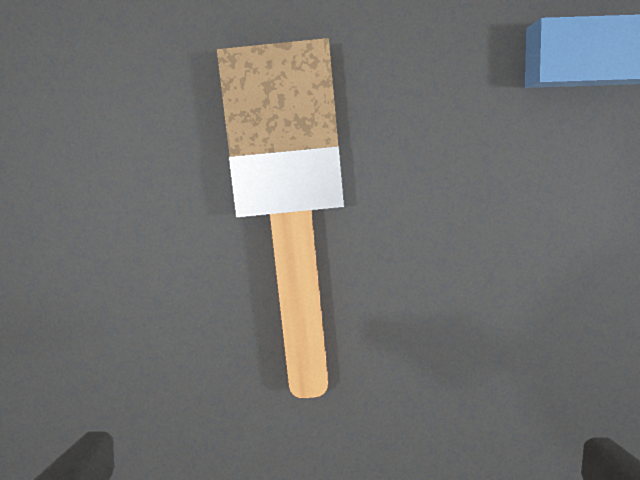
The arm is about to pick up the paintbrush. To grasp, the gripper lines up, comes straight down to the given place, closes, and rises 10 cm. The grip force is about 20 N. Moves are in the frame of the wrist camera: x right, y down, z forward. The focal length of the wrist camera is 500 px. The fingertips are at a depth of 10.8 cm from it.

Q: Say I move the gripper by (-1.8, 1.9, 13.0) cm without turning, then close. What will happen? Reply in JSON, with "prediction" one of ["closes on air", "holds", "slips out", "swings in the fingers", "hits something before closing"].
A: {"prediction": "holds"}

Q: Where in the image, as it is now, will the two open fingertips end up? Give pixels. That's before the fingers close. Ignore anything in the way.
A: (189, 376) and (401, 378)

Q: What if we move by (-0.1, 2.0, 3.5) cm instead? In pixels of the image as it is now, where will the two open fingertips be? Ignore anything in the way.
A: (159, 473) and (514, 477)

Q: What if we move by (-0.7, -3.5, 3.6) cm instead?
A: (141, 276) and (491, 281)

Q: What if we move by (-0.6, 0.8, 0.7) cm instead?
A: (98, 473) and (540, 478)

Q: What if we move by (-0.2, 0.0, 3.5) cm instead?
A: (157, 400) and (509, 404)
